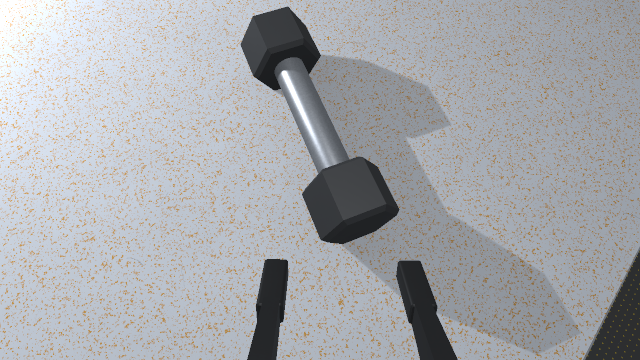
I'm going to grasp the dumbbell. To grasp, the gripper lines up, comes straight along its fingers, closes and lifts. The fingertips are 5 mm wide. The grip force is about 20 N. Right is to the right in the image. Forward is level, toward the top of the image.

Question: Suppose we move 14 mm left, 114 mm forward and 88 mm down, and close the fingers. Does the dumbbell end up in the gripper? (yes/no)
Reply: no

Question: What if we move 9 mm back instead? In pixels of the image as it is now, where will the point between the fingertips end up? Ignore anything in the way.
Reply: [343, 293]

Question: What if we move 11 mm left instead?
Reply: [312, 268]

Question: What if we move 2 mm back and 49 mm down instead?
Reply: [336, 292]

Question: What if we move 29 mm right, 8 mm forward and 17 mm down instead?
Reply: [408, 258]

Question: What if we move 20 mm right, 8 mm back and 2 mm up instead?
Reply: [399, 290]

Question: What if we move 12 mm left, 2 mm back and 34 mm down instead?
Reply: [311, 287]

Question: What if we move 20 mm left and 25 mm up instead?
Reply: [282, 251]

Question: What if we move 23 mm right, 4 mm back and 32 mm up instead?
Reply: [429, 258]
